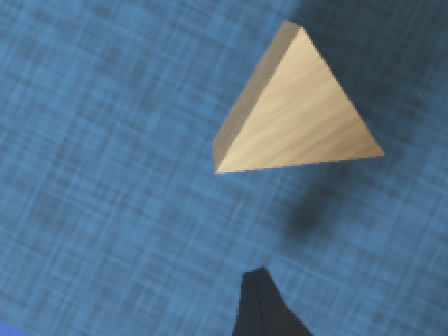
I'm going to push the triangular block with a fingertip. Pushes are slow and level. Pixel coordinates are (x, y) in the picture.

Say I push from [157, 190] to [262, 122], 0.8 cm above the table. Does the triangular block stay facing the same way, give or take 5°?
Yes.
